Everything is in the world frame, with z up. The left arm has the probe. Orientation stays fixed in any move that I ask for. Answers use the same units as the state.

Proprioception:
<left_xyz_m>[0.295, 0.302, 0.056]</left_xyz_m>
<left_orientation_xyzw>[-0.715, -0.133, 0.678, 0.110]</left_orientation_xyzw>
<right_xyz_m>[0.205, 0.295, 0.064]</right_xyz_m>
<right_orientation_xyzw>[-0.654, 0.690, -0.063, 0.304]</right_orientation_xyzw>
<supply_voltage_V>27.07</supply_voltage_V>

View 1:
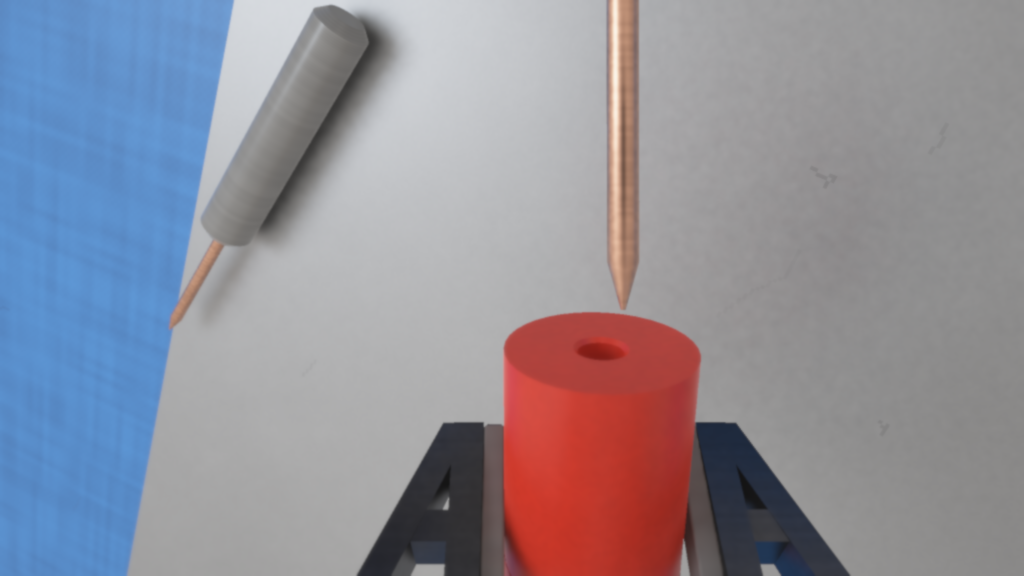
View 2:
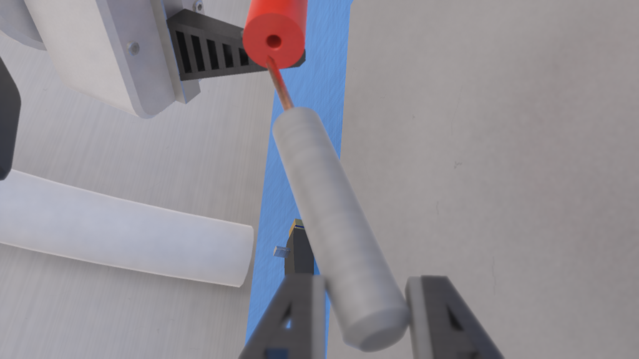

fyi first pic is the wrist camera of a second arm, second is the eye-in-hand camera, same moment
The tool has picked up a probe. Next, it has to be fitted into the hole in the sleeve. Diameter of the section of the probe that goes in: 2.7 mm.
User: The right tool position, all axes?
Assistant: [0.205, 0.295, 0.064]
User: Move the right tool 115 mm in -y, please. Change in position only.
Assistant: [0.000, -0.115, 0.000]
